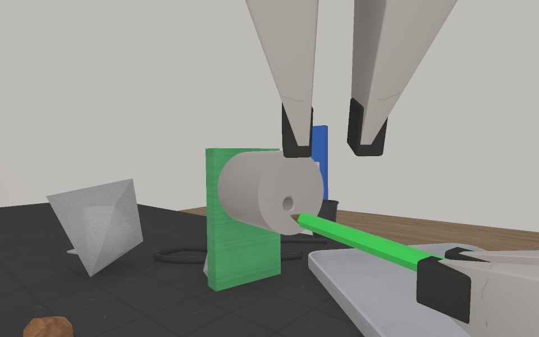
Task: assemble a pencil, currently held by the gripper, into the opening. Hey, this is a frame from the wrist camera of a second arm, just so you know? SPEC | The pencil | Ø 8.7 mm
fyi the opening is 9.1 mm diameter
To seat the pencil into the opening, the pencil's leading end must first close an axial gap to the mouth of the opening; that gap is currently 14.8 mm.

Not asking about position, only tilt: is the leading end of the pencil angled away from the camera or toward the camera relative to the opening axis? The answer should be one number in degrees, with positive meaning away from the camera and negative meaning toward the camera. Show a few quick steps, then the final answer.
Leading end at (290,215)
50 mm back along its center line: (354,238)
If it were straight, that would be at (356,230)
The difference has a component of 0.3 px toward the camera
At about 1.35 px/mm, that's 0.3 / 1.35 = 0.2 mm
Its rear end leans asin(0.2 / 50) = 0° that way
Answer: 0

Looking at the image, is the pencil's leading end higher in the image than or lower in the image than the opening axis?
Lower

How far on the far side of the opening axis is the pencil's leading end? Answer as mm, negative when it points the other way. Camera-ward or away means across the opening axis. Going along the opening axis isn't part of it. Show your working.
Leading end at (290,215), opening at (288,204)
Gap along the axis ≈ 14.8 mm
Pushed straight in, it lands at (276,212)
Its miss has a component of 11.1 px toward the camera
Scale that way ≈ 1.2 px/mm
Offset = 11.1 / 1.2 = 9.2 mm
Answer: -9.2

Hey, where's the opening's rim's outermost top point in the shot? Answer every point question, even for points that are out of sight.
(290,197)

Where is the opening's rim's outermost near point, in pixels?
(283,203)

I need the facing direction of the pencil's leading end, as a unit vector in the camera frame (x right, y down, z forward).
[-0.56, -0.10, 0.82]
